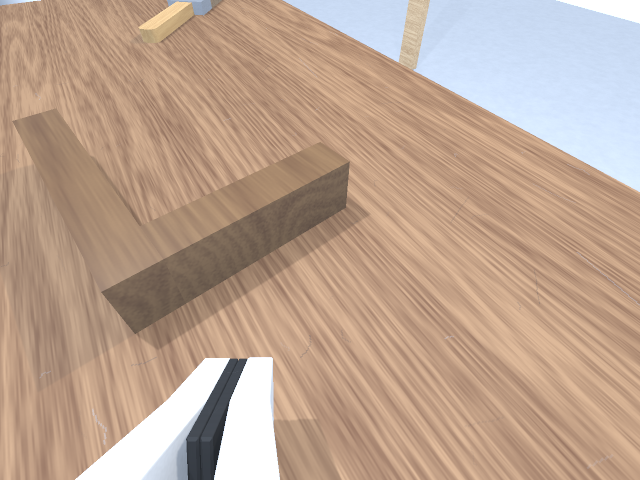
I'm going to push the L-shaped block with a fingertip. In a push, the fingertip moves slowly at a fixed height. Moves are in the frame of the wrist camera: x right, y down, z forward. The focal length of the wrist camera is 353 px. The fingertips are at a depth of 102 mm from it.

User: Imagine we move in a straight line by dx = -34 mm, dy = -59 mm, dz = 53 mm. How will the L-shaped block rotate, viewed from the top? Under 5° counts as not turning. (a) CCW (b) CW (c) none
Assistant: a
